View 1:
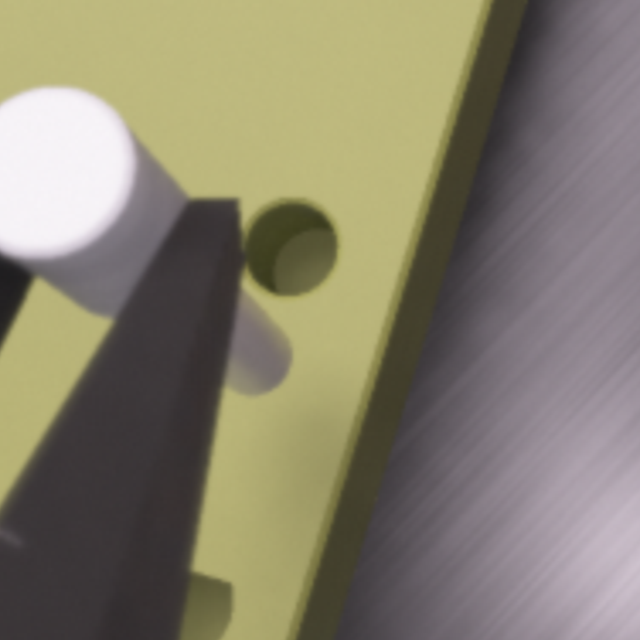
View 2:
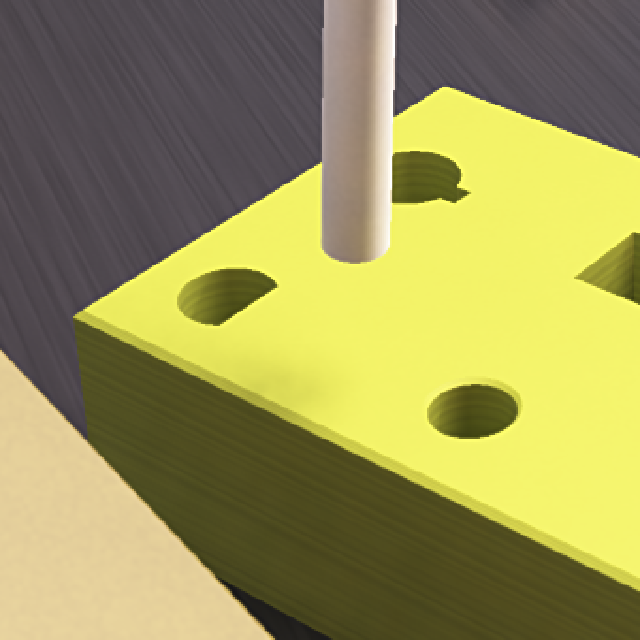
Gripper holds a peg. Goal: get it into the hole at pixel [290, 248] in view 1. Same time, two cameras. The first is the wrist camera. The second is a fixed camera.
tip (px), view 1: x=253, y=357
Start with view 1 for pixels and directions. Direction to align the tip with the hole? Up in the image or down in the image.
up
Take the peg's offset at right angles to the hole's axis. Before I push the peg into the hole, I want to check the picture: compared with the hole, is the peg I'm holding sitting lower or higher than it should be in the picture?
lower
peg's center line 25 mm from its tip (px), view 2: x=359, y=34
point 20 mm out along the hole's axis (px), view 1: x=253, y=216
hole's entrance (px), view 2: x=472, y=407
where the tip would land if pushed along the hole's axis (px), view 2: x=363, y=384
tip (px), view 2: x=354, y=243
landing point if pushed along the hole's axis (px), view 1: x=286, y=374
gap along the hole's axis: 17.9 mm
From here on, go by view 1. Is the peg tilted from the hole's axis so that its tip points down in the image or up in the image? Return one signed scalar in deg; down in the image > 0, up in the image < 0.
4
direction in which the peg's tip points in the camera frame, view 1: [0.03, 0.36, 0.93]
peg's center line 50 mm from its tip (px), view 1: x=116, y=233
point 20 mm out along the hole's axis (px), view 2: x=466, y=247
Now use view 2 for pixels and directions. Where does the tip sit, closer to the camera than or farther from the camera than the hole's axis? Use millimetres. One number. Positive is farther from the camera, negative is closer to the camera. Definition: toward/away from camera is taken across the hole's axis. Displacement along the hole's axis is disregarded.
5.4
